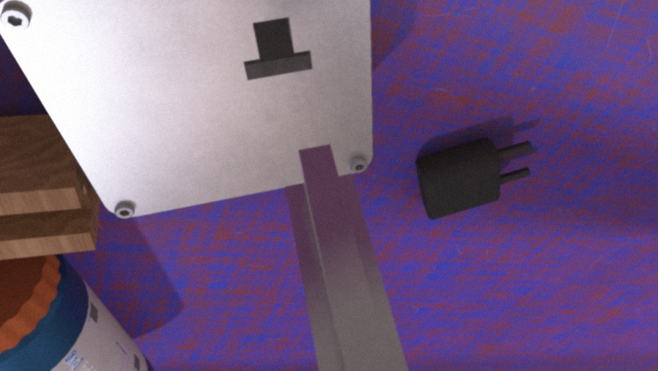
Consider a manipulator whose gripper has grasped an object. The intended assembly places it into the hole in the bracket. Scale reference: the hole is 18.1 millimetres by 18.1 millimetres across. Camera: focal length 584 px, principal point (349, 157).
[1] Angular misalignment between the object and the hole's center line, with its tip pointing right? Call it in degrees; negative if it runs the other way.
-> 0
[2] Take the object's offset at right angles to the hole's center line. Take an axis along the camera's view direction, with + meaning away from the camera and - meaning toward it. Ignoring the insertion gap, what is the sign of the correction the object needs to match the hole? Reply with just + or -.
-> -
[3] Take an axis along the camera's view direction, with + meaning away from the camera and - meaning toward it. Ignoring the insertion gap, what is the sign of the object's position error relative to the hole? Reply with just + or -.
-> +
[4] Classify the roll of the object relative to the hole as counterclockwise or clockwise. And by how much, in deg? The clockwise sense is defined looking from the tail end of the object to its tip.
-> 0 degrees
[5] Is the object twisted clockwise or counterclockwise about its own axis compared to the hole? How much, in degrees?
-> 0 degrees
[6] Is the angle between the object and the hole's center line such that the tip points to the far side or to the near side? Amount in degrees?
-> 0 degrees
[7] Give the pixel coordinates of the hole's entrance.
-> (275, 48)
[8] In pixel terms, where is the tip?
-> (317, 170)
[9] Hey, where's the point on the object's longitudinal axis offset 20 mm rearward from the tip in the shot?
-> (334, 242)
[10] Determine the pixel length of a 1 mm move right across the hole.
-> 3.8
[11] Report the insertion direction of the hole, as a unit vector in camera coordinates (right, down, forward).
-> [-0.21, -0.73, 0.65]
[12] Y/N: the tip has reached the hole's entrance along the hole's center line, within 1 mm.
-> No
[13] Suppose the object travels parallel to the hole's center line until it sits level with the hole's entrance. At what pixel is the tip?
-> (292, 63)
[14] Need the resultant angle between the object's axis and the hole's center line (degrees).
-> 0
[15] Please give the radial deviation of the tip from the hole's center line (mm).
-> 7
